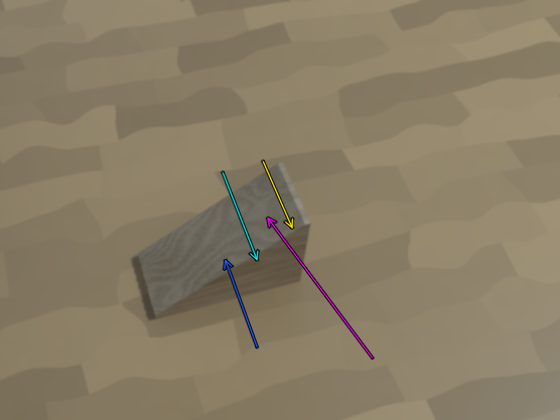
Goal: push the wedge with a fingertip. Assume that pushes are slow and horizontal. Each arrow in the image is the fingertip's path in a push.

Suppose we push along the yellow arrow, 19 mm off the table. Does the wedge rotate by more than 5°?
Yes
